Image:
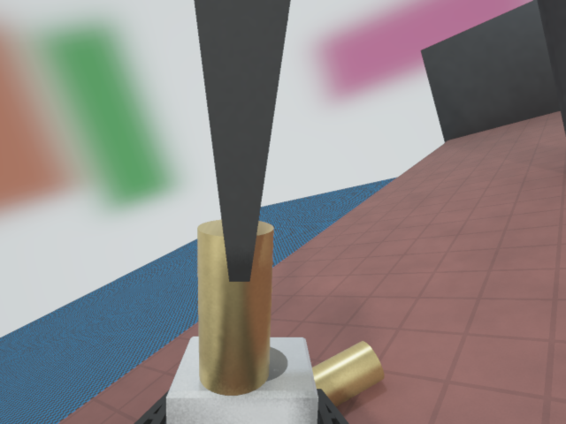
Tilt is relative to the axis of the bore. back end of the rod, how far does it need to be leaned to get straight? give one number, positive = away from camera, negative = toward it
+2.6°
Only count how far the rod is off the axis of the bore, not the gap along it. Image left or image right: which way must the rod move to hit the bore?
Image right
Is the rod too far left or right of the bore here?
left
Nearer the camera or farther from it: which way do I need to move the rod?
Farther from it.
